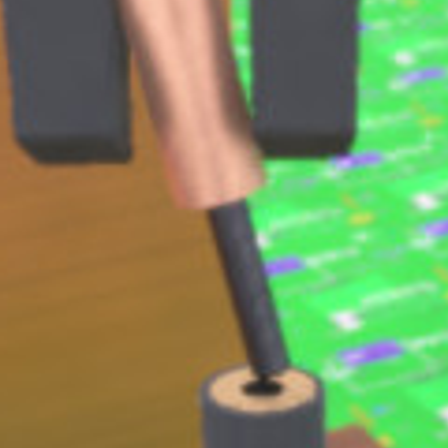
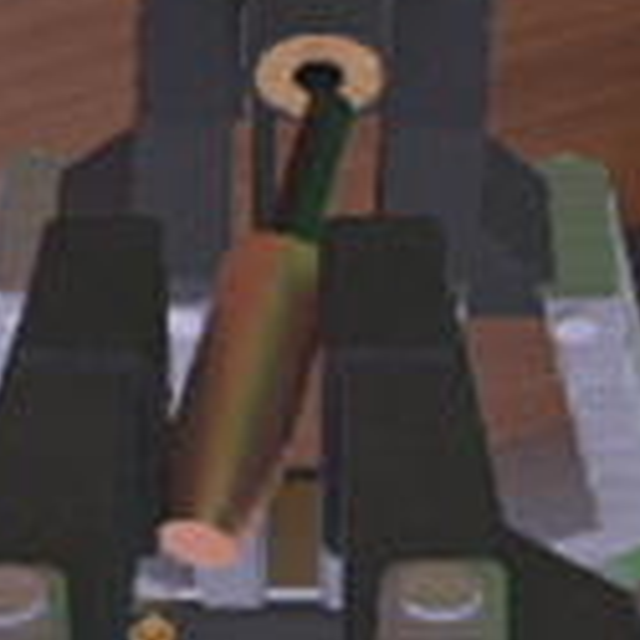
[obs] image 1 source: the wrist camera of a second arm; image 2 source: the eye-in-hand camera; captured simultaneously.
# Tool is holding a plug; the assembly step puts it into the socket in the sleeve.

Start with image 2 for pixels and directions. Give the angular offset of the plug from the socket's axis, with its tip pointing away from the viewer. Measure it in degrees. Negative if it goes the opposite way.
4
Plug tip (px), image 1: (273, 373)
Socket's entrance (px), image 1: (262, 388)
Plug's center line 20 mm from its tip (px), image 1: (216, 169)
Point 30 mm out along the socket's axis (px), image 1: (251, 71)
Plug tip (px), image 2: (331, 101)
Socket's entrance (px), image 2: (318, 76)
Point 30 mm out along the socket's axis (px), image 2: (321, 391)
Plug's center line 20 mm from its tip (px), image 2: (274, 291)
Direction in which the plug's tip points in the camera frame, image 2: [0.21, -0.77, 0.60]
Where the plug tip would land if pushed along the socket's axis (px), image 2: (331, 83)
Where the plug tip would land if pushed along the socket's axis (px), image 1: (273, 392)

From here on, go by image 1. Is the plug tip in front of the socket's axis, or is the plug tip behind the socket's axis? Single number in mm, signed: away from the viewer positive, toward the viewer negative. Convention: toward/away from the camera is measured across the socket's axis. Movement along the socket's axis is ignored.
-0.8

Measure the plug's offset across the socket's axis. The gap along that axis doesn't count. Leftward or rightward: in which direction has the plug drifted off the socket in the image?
Rightward

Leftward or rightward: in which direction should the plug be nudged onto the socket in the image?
Leftward
